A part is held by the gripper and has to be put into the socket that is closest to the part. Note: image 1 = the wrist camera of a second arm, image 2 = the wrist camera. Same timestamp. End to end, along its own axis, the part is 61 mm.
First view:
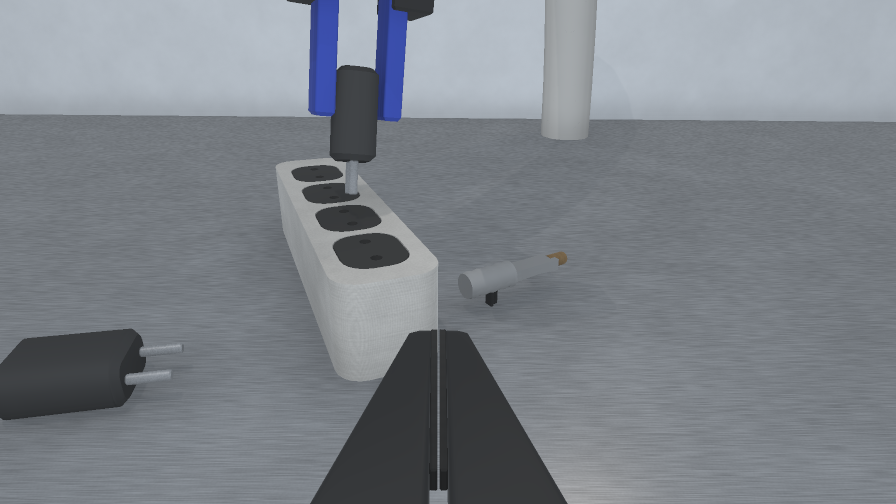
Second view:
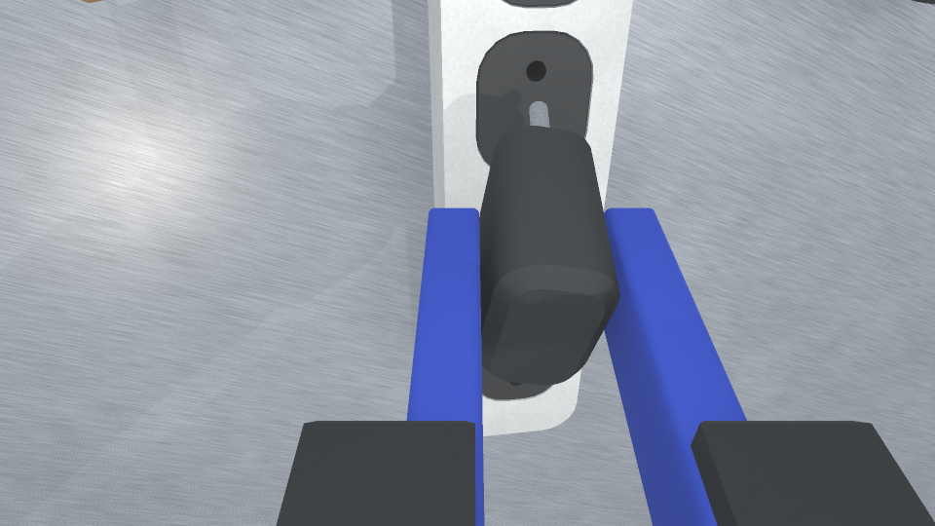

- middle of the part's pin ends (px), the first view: (350, 194)
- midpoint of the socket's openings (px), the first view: (348, 217)
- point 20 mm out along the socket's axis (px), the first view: (345, 179)
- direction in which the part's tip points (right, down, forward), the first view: [-0.05, 0.99, 0.10]
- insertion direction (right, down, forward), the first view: [-0.01, 0.92, 0.40]
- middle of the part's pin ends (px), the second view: (529, 140)
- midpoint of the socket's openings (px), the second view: (533, 108)
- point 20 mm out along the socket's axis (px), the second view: (553, 132)
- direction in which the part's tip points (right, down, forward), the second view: [0.03, -0.73, 0.69]
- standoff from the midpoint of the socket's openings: 10.5 mm
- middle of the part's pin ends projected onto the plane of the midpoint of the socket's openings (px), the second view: (520, 127)
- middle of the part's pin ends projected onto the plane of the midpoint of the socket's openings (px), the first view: (352, 213)
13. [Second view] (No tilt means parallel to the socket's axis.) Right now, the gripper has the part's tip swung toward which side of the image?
Right
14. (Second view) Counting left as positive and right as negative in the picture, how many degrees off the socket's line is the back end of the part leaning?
9°
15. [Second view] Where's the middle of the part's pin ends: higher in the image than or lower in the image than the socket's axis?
lower
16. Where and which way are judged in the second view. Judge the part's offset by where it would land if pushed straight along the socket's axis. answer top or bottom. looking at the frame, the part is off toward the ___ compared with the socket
bottom
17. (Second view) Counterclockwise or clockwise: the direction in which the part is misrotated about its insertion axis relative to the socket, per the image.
clockwise
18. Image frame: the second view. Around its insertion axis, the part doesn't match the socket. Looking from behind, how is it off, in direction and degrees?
Clockwise by 8°
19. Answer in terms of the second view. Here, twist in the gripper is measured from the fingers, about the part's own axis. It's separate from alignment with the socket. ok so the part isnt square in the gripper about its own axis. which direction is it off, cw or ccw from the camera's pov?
cw
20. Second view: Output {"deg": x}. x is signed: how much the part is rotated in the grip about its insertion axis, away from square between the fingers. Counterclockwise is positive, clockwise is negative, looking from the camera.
{"deg": -9}
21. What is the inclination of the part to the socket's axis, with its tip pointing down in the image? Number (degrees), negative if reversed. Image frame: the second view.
-15
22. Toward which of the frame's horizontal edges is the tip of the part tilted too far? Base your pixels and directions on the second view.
Toward the top edge
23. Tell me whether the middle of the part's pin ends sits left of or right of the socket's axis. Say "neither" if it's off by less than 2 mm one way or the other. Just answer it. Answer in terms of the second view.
left
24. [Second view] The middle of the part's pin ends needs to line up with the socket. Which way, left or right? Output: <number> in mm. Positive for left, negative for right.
-3.4
